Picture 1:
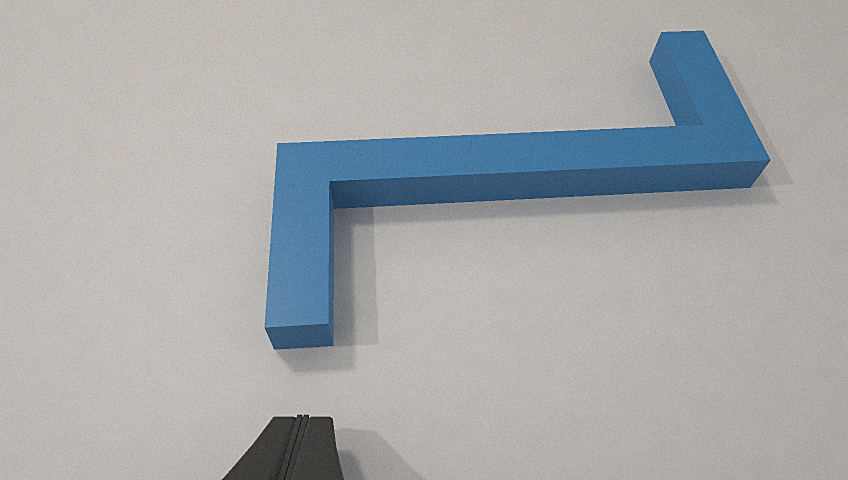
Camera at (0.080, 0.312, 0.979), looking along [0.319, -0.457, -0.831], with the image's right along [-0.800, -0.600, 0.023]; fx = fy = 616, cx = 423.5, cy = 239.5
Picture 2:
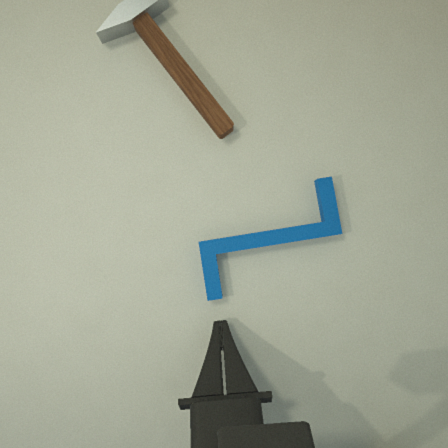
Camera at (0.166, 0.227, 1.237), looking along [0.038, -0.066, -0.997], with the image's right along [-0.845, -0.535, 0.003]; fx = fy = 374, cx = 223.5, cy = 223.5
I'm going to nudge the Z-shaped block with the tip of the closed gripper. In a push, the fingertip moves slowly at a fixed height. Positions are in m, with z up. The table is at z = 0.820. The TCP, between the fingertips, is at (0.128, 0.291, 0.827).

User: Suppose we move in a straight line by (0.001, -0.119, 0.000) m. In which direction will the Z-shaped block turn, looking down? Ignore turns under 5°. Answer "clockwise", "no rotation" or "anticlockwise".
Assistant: no rotation

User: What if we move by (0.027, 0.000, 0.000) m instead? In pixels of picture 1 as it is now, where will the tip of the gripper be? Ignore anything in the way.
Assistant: (228, 367)

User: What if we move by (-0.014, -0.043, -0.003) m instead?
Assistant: (450, 339)

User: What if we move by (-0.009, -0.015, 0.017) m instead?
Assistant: (369, 379)

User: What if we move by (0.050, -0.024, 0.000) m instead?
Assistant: (232, 258)

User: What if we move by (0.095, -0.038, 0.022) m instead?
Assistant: (142, 106)
